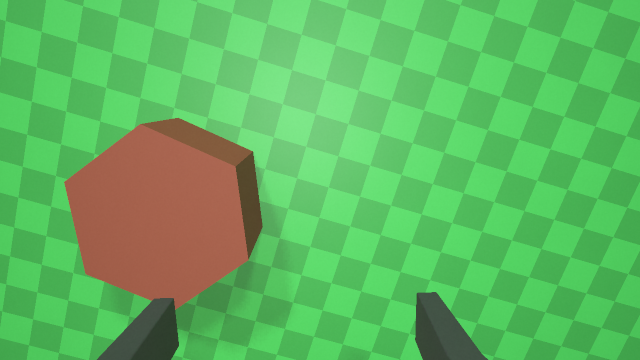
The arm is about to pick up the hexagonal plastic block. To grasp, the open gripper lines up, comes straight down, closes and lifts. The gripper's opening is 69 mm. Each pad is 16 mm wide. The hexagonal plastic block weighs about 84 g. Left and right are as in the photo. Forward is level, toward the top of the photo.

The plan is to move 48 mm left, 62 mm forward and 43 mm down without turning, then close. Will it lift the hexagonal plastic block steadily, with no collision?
No
